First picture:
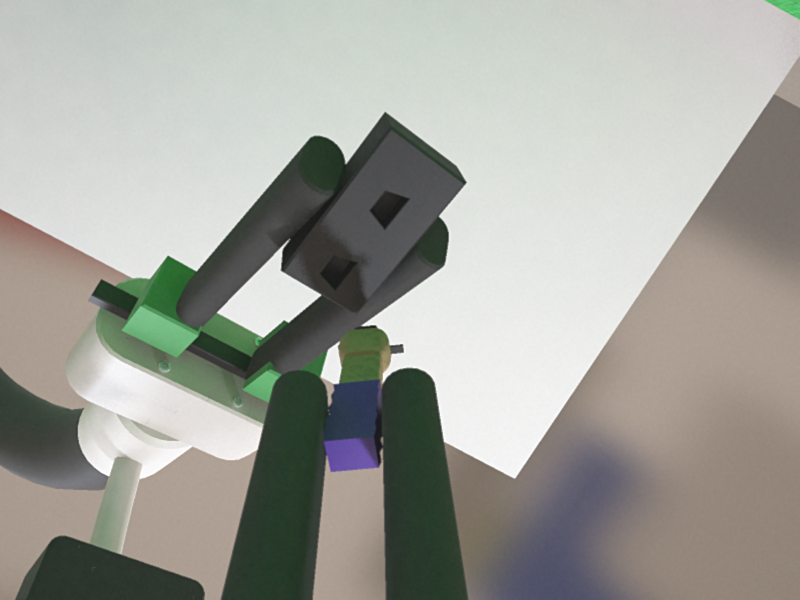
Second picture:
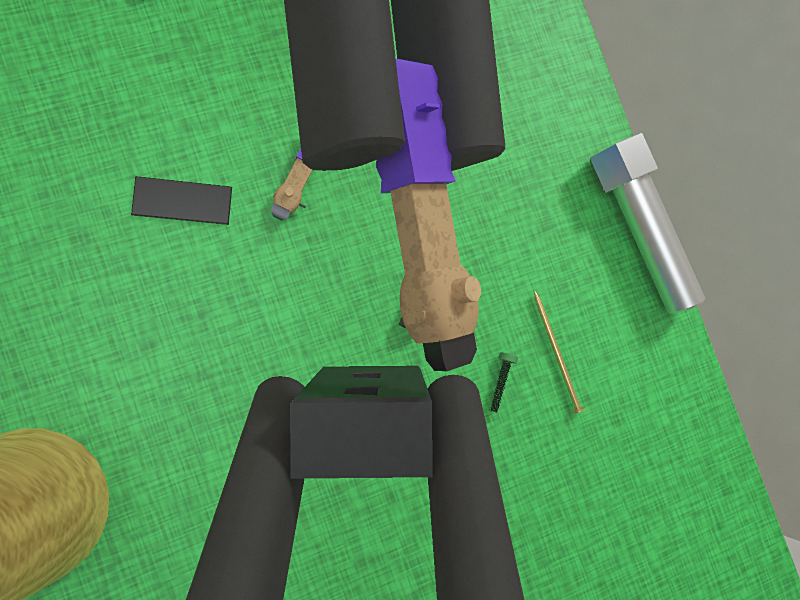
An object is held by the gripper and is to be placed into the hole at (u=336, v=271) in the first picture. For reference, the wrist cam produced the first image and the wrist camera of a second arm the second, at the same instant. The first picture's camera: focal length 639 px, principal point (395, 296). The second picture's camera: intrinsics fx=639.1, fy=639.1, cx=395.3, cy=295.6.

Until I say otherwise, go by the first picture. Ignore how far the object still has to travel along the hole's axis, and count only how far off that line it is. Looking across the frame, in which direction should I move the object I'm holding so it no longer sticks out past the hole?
To the left.

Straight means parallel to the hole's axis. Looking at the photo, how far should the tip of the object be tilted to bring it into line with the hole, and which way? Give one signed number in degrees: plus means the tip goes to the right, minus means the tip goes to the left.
-7°

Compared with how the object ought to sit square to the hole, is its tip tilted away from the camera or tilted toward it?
Away from the camera

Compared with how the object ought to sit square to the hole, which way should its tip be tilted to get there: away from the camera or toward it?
Toward it

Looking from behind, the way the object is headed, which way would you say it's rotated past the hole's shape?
Clockwise.

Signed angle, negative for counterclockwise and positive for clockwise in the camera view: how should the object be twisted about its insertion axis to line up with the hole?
-45°

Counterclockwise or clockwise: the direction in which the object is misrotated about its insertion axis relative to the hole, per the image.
clockwise

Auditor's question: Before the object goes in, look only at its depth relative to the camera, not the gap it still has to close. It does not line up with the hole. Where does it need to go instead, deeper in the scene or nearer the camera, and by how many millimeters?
Nearer the camera, 19.4 mm

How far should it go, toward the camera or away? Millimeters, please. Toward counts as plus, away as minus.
+19.4 mm

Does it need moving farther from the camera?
No.
